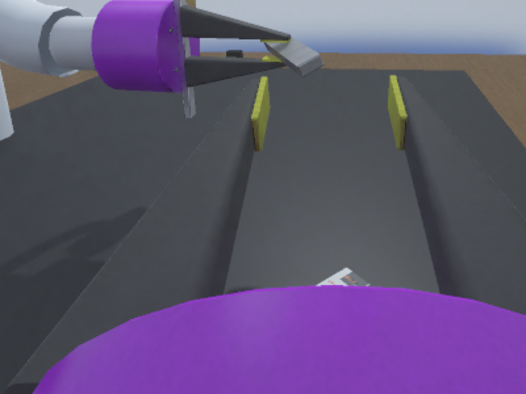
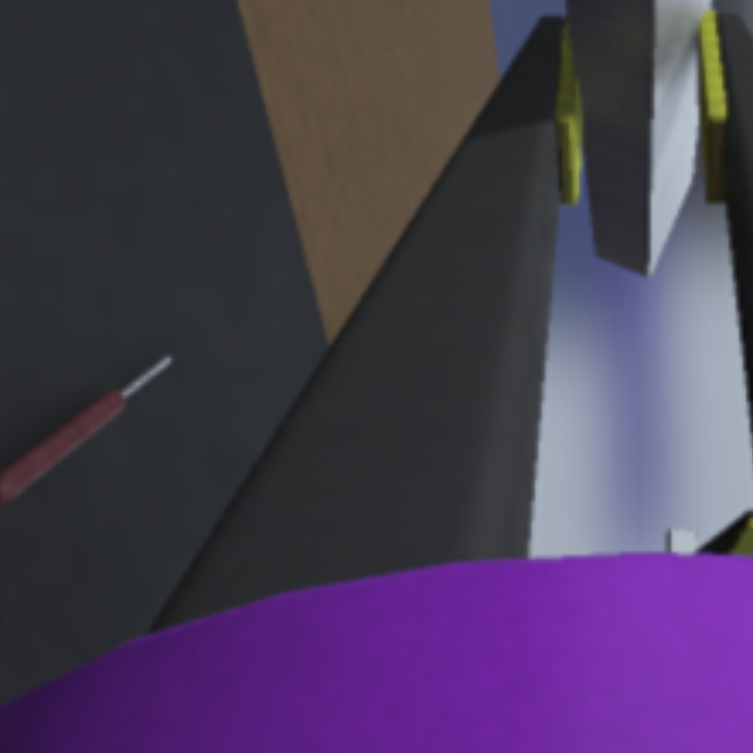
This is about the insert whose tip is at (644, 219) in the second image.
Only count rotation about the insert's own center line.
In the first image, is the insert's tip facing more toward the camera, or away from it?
toward

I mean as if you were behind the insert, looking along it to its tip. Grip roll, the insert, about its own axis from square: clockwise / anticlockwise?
clockwise
